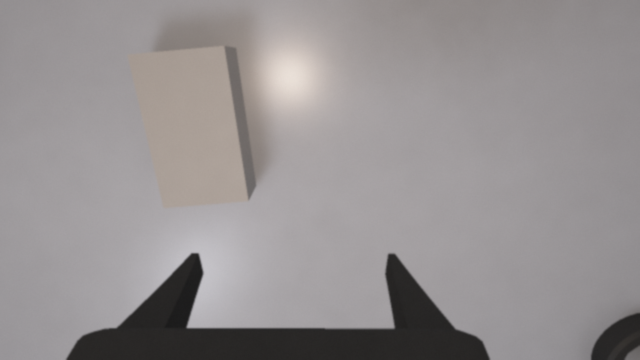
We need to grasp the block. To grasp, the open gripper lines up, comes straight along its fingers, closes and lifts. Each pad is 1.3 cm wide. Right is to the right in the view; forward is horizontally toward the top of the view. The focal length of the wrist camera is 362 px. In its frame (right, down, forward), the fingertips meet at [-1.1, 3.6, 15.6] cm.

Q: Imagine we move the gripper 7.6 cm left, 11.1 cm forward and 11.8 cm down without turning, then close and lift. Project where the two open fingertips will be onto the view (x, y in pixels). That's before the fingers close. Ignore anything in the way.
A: [121, 15] and [245, 16]

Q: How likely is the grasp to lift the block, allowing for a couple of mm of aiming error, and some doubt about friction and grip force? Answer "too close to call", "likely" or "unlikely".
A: unlikely
